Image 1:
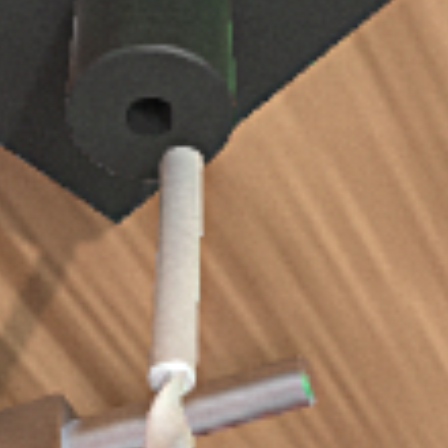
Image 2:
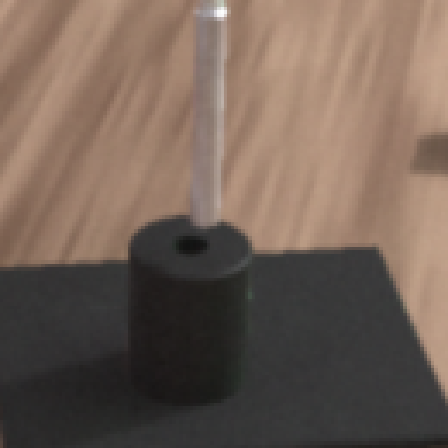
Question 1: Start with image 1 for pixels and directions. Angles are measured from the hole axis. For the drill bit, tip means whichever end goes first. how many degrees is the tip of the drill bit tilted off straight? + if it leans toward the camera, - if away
-2°

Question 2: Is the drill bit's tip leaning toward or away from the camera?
It's leaning away from the camera.

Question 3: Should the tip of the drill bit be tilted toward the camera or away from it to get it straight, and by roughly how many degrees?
Toward the camera, 2°

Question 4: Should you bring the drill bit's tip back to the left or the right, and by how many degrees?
The left, 2°

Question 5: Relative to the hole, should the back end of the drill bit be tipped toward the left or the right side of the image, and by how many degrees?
Toward the right side, 2 degrees

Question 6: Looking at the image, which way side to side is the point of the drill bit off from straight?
Right

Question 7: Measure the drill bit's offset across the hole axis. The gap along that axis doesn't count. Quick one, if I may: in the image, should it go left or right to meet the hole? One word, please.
left

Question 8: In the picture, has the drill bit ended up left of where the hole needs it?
No

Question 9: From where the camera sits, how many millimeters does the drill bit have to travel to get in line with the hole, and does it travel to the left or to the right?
3.1 mm, to the left

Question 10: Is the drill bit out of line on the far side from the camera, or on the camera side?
On the far side from the camera, 1.2 mm.

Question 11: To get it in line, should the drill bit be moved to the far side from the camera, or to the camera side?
To the camera side, 1.2 mm.

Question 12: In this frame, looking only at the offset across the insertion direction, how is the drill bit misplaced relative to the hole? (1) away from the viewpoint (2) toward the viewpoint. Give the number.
1
